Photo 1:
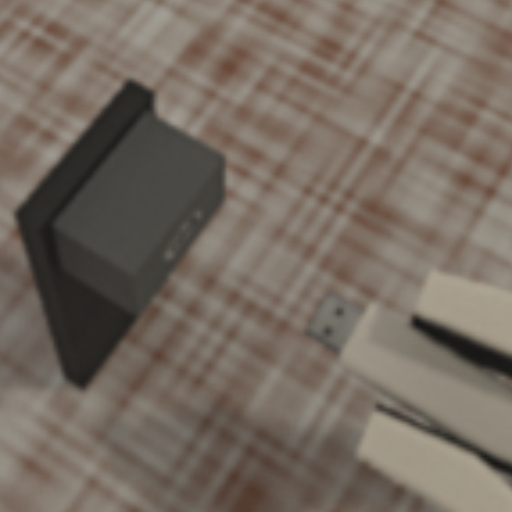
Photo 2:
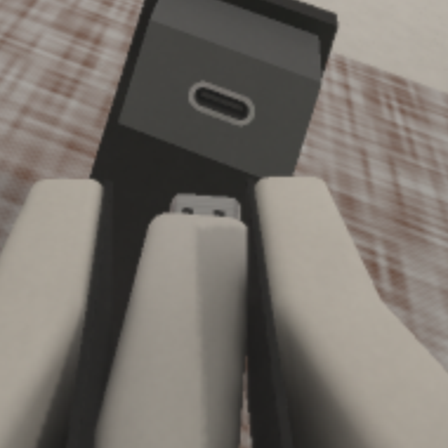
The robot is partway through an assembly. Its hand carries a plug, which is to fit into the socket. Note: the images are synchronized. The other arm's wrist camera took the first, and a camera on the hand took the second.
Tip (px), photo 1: (316, 312)
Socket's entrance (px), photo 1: (183, 234)
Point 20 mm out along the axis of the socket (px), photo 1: (282, 294)
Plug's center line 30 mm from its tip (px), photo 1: (482, 412)
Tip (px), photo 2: (206, 205)
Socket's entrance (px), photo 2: (221, 103)
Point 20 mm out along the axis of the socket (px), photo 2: (208, 181)
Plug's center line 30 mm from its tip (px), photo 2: (170, 429)
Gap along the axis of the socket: 27 mm
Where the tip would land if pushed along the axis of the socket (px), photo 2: (224, 95)
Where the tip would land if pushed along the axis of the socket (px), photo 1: (183, 231)
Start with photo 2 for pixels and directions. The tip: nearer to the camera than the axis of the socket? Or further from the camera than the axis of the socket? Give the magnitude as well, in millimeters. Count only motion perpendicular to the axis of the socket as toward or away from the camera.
Nearer, 1 mm
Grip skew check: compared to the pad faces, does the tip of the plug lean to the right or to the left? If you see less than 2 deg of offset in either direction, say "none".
Right
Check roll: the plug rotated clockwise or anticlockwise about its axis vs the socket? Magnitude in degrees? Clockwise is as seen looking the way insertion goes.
Anticlockwise, 17 deg
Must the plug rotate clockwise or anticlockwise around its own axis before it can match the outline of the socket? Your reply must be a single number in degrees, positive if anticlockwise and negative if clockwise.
-17
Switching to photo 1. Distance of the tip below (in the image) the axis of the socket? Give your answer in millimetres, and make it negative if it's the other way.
0
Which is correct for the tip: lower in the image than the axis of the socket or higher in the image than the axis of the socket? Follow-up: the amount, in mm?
0 mm
